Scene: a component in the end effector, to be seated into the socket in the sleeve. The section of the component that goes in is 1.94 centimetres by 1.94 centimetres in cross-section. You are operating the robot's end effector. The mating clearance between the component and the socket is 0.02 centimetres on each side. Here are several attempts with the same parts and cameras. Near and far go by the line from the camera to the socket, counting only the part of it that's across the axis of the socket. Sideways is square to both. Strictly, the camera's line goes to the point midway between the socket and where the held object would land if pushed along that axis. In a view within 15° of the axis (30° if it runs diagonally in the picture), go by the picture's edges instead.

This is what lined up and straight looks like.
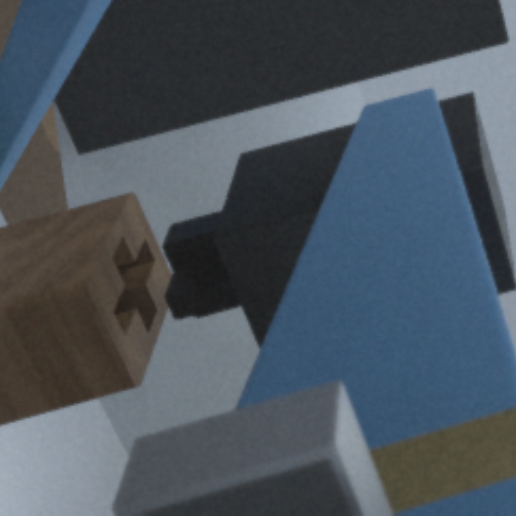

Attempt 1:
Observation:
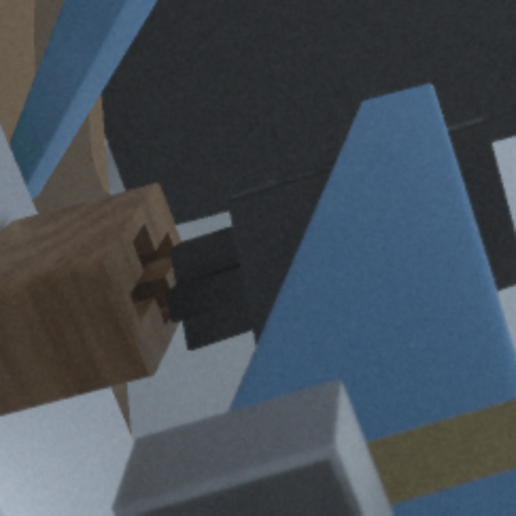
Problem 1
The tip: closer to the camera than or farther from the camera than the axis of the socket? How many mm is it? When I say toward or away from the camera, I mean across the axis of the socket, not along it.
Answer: 3.3 mm closer
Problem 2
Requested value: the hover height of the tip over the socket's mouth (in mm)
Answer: 6.8
